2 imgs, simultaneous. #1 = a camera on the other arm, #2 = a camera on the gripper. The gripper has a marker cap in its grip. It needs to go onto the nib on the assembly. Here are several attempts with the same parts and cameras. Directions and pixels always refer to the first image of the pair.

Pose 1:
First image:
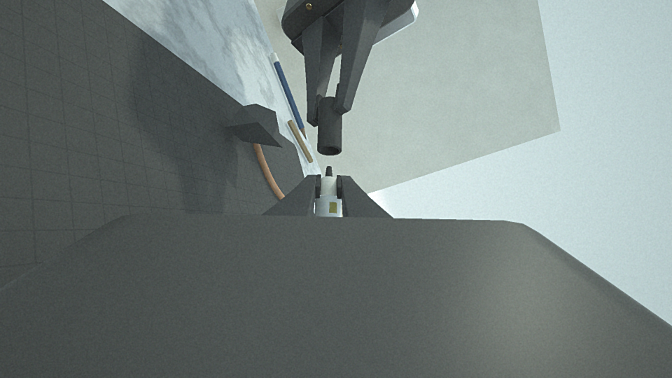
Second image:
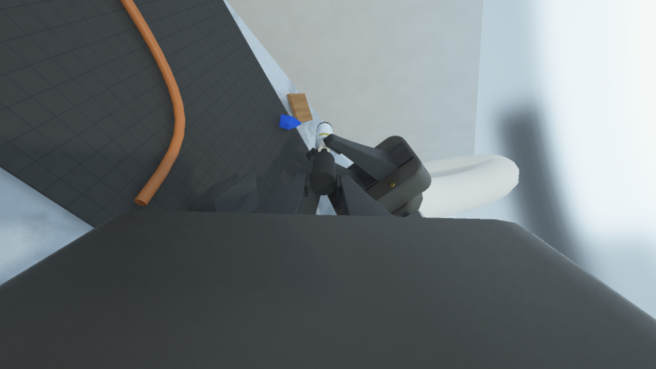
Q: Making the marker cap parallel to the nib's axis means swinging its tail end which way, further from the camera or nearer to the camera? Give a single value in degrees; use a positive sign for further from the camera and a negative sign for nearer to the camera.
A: 0

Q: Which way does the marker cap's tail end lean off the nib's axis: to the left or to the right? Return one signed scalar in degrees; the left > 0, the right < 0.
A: 0

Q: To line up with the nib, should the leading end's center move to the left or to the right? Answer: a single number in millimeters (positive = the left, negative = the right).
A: 0.0

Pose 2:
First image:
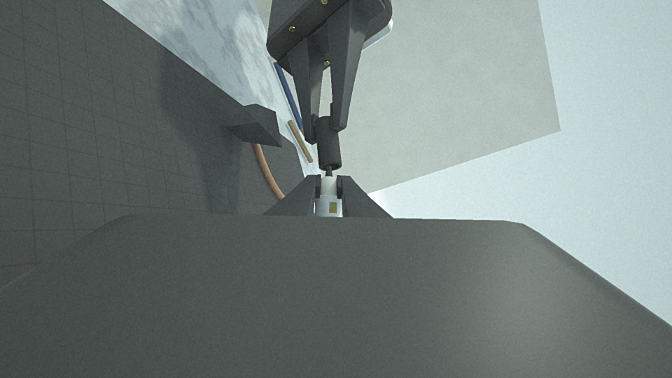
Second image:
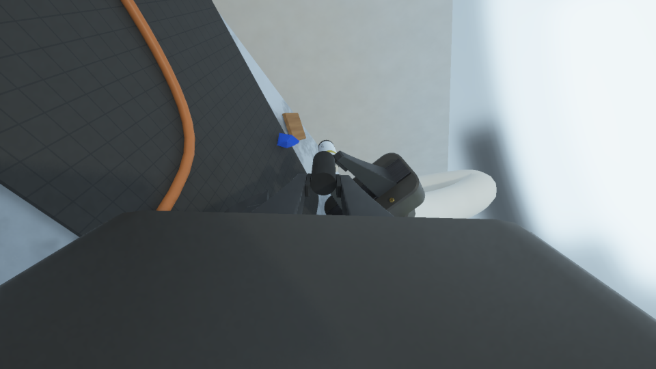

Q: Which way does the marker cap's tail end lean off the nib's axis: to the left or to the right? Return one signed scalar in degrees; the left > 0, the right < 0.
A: 7

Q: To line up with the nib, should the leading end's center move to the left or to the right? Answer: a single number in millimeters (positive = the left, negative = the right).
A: 0.9
